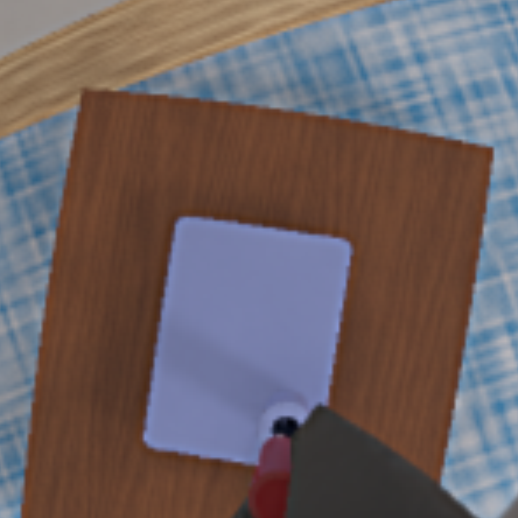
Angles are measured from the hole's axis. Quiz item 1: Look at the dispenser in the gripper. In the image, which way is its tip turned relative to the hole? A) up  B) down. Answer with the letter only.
B
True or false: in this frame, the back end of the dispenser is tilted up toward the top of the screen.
True
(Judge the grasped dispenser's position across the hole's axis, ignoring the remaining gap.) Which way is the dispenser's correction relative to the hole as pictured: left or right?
Right
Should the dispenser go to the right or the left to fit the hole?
It should go to the right.
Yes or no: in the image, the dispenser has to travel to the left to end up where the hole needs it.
No
